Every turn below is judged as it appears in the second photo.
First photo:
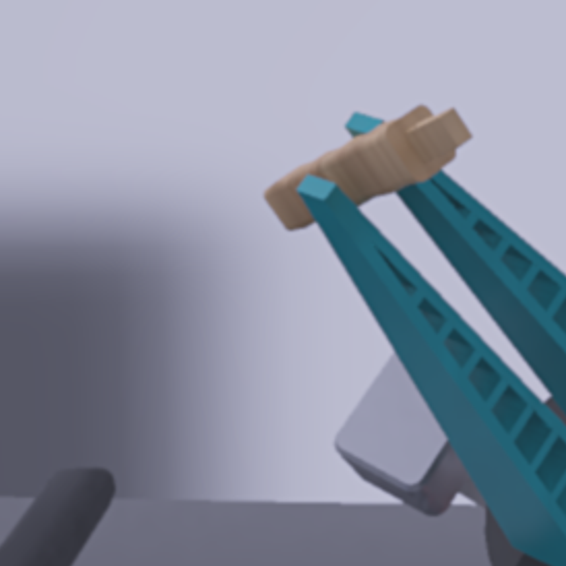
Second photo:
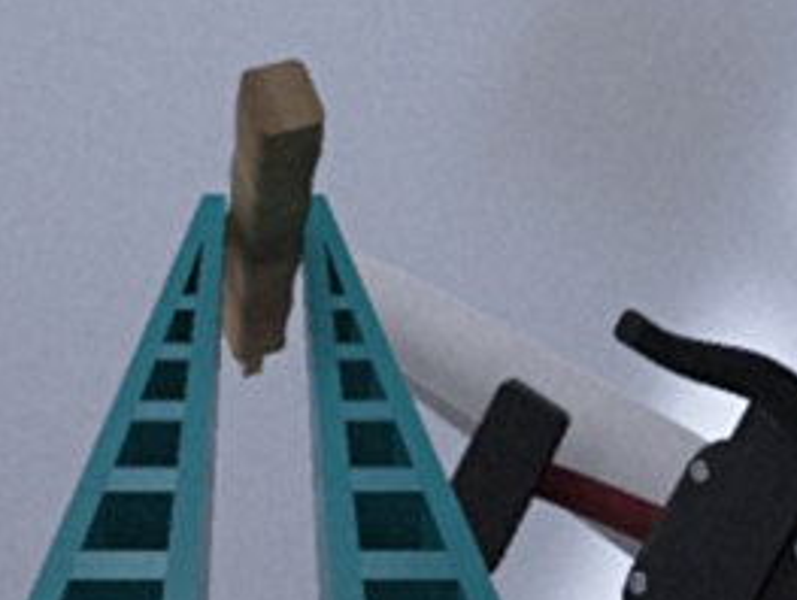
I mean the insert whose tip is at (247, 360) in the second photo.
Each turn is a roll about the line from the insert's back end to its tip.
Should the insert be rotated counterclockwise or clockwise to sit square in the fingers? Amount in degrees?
clockwise, 18 degrees
